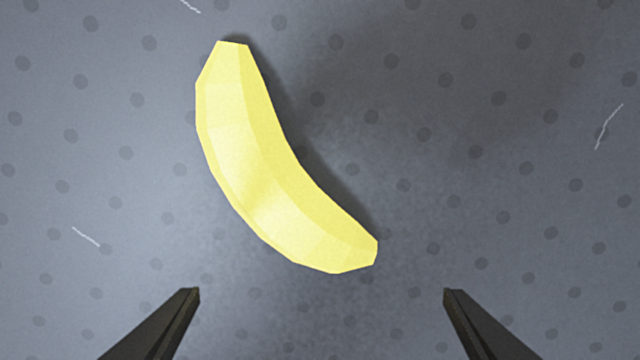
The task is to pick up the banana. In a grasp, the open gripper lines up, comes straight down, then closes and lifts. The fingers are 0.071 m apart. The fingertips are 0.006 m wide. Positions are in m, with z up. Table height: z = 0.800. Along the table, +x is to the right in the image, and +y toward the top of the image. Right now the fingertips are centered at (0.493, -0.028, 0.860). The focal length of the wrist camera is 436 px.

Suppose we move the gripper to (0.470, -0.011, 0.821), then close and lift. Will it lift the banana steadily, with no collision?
No
